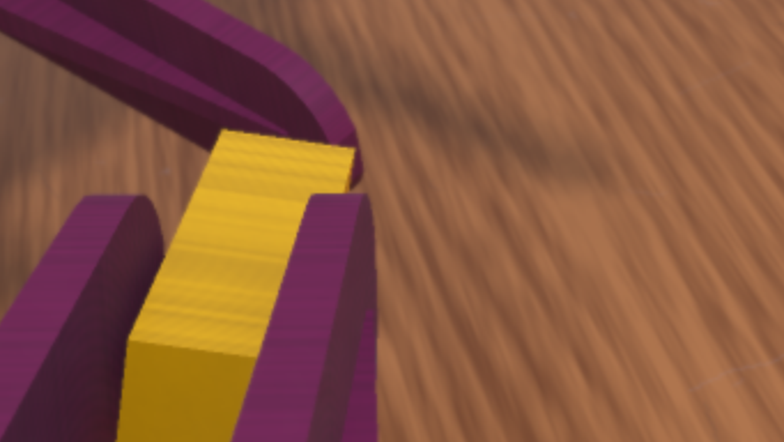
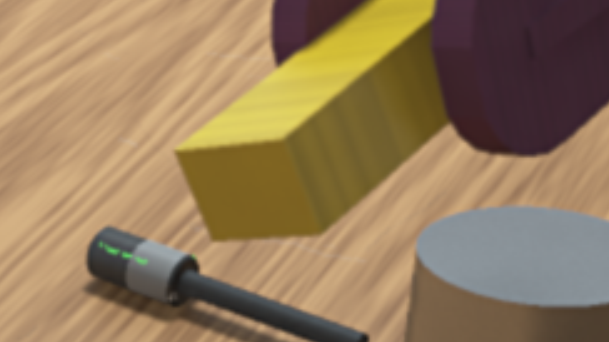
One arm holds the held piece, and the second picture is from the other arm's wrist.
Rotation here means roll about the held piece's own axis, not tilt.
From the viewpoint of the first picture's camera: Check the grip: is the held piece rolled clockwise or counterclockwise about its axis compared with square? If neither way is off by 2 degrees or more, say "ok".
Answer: clockwise
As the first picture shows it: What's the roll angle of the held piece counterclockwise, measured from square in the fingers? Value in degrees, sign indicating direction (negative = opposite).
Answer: -9.3
